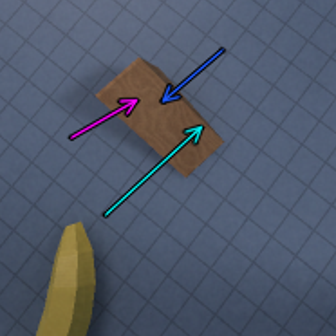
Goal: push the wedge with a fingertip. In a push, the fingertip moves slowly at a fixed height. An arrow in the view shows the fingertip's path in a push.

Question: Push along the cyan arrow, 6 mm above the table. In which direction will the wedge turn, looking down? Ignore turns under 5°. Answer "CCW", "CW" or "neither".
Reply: CCW
